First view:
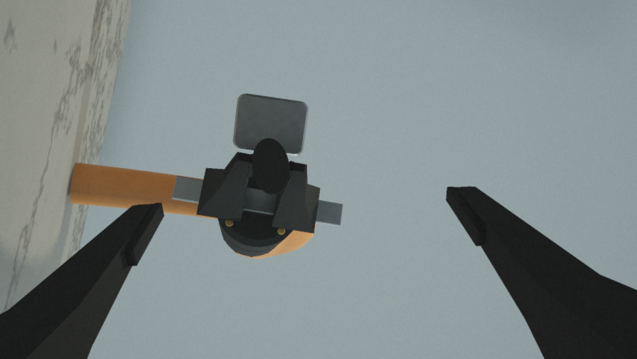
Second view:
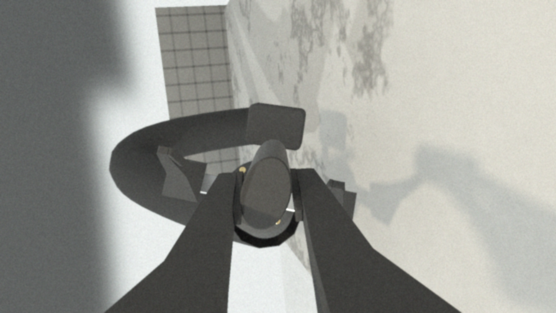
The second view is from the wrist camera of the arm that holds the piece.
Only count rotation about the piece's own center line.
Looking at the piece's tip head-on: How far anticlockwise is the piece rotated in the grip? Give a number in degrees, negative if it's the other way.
+18
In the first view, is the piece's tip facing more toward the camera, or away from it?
toward
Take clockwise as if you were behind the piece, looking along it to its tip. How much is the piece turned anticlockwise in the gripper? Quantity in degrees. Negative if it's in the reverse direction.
-18
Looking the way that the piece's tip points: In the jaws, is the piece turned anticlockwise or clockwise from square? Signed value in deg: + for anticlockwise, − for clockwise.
-18
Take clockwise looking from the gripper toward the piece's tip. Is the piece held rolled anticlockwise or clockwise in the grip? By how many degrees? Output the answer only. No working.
clockwise, 18°
